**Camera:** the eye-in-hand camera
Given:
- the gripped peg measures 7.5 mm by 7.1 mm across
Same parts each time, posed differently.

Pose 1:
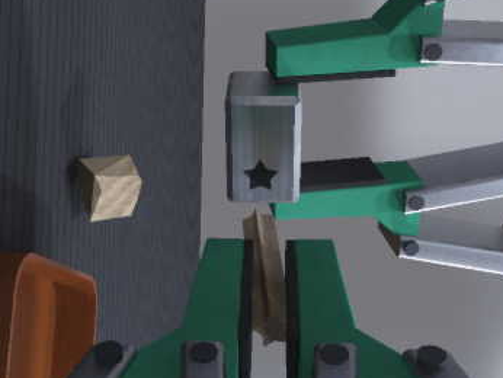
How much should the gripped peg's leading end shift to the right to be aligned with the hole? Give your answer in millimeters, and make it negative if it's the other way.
0.1
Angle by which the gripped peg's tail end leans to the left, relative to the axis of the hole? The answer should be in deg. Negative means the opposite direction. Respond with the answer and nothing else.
-4
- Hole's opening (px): [260, 176]

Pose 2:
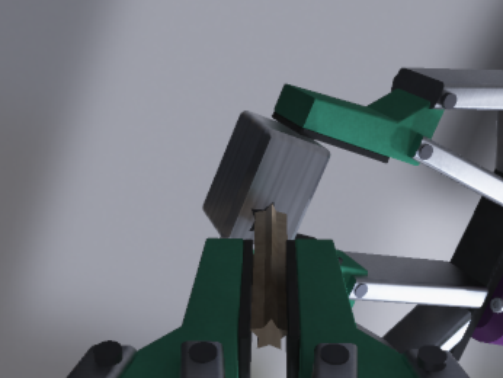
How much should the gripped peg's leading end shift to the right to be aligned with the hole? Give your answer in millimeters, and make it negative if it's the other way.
-0.6
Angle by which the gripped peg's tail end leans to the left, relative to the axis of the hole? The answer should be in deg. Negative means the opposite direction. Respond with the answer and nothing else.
18
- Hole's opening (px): [265, 219]

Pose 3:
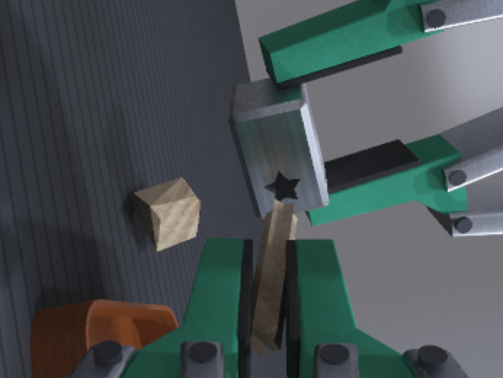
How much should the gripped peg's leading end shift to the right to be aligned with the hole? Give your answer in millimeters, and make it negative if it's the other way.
0.3
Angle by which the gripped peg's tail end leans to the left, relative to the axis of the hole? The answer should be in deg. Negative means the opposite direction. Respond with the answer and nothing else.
6
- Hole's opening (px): [283, 188]

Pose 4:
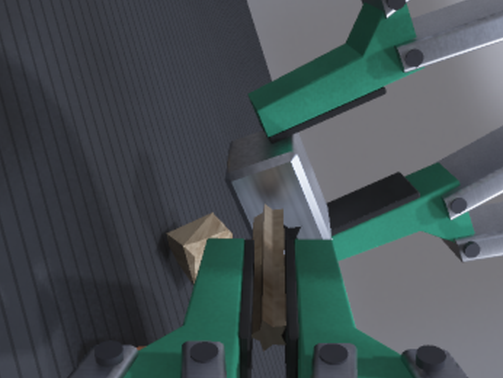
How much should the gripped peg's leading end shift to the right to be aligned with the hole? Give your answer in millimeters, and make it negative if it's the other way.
3.8
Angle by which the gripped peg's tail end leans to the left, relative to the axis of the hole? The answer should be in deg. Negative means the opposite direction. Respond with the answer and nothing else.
0
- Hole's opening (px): [285, 236]

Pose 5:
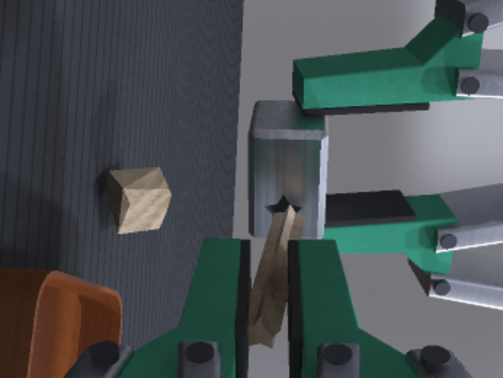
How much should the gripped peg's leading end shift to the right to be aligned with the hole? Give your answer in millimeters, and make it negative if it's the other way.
-1.7
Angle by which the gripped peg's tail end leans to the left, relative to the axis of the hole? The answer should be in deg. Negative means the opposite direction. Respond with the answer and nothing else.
5
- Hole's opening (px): [283, 212]

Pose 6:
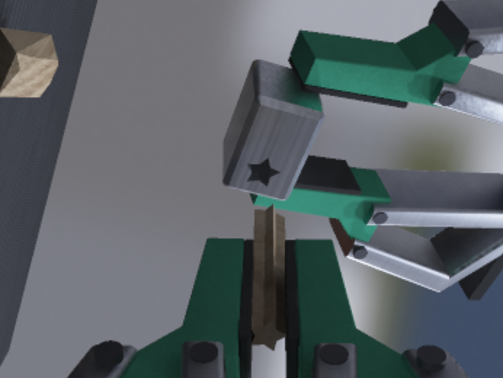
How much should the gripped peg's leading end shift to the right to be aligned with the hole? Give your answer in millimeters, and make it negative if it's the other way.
-0.9
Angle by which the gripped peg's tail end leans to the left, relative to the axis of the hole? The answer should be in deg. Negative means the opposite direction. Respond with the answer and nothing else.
2
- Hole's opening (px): [262, 172]

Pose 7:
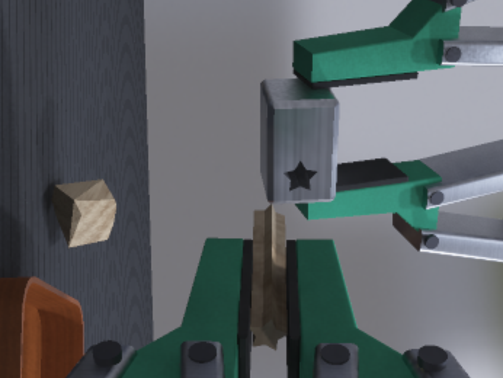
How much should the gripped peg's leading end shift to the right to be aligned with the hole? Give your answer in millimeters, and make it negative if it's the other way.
10.4
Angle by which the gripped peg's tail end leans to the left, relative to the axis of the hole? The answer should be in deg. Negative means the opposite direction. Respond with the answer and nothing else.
7
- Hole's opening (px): [300, 177]
